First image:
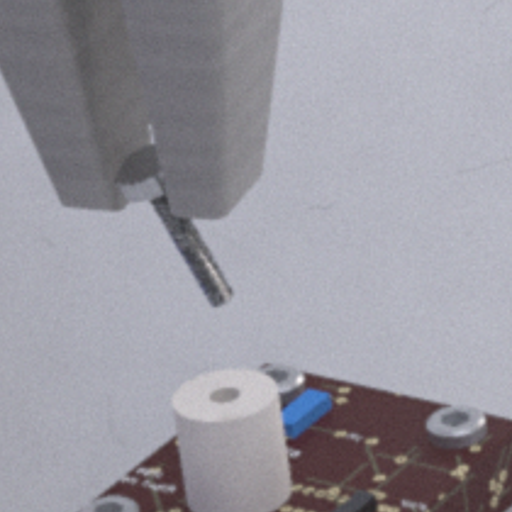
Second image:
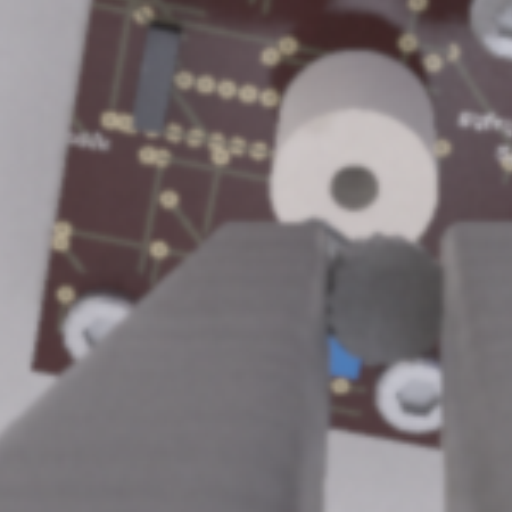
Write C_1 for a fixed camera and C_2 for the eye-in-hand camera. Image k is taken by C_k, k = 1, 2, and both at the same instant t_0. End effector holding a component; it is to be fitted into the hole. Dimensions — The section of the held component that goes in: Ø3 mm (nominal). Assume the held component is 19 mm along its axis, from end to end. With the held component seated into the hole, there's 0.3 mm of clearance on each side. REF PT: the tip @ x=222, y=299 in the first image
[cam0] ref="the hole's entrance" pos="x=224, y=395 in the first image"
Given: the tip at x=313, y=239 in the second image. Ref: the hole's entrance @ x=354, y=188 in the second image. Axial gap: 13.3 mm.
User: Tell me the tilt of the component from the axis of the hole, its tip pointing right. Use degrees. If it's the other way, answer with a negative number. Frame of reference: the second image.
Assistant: -14

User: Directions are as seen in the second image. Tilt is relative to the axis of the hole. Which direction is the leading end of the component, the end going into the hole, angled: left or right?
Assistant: left

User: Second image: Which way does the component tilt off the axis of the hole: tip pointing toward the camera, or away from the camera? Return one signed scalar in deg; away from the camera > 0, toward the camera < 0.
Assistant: +13

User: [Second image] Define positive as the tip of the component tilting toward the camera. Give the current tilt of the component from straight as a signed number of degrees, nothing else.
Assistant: -13

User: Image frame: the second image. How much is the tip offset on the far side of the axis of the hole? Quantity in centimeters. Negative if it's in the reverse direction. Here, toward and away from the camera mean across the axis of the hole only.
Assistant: -0.18
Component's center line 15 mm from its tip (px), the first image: x=161, y=193
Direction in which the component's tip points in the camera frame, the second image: [-0.27, -0.22, 0.94]
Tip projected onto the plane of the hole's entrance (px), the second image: x=319, y=162
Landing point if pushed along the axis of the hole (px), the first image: x=238, y=405

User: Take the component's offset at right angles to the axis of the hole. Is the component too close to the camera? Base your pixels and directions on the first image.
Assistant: Yes.

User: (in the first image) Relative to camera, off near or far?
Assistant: Near
